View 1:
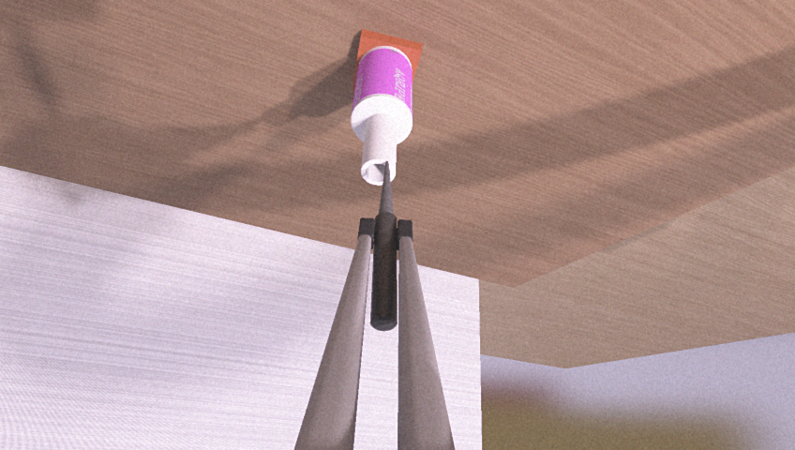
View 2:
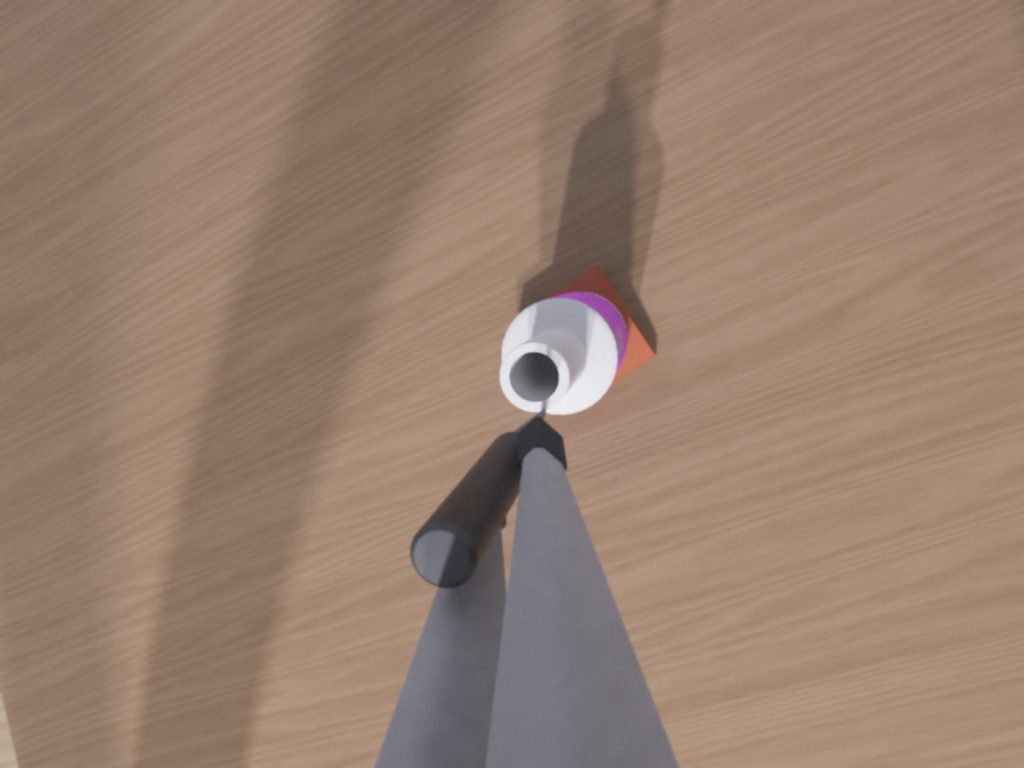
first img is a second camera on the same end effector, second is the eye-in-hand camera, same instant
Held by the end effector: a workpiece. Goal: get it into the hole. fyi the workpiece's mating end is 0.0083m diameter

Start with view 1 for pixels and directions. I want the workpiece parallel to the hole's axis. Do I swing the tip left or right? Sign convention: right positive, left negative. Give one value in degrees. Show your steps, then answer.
Tip at (387, 162)
50 mm back along its center line: (385, 228)
If it were straight, that would be at (383, 230)
The difference has a component of 1.9 px right
At about 2.05 px/mm, that's 1.9 / 2.05 = 0.9 mm
Its back end leans asin(0.9 / 50) = 1° that way, so its tip points left
Answer: 1
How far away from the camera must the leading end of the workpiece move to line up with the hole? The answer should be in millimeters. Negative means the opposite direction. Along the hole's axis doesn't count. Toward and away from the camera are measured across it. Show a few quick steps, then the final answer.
View 1: tip at (387, 162), hole at (378, 173)
View 2: tip at (543, 411), hole at (534, 377)
Let g be the gap along the axis, d the offset away from view 1's camera, and s the offset to the right in view 1
s ≈ 4.8 mm
In view 1 it looks -6.6 mm out along the axis: 0.68 g + 0.73 d - 0.01 s = -6.6
In view 2 it looks 9.3 mm across the axis (down is positive): -1.0 d + 0.07 s = 9.3
Solving: g = 0.0 mm, d = -9.0 mm
Answer: 9.0
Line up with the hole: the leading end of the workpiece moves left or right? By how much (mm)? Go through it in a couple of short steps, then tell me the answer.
Tip at (387, 162), hole at (378, 173)
Gap along the axis ≈ 0.2 mm
Pushed straight in, it lands at (387, 161)
Its miss has a component of 8.4 px right
Scale that way ≈ 1.75 px/mm
Offset = 8.4 / 1.75 = 4.8 mm
Answer: 4.8 mm left
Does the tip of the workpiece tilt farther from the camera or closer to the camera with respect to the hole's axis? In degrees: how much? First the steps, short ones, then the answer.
If it were straight, the workpiece would be seen about 41° from end-on
It's seen about 39° from end-on
Its back end leans 41 - 39 = 2° closer to the camera, so its tip points farther from the camera
Answer: 2° farther
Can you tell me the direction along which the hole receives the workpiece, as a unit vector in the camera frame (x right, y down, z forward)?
[0.02, -0.76, 0.65]
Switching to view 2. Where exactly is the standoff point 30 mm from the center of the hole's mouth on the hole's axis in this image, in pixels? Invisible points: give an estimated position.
(512, 394)
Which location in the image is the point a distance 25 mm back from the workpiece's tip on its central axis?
(528, 433)
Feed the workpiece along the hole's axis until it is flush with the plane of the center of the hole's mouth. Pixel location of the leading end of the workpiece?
(543, 411)
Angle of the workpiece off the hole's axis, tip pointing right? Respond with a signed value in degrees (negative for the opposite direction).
0
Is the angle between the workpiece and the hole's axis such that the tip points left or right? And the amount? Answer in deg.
0°
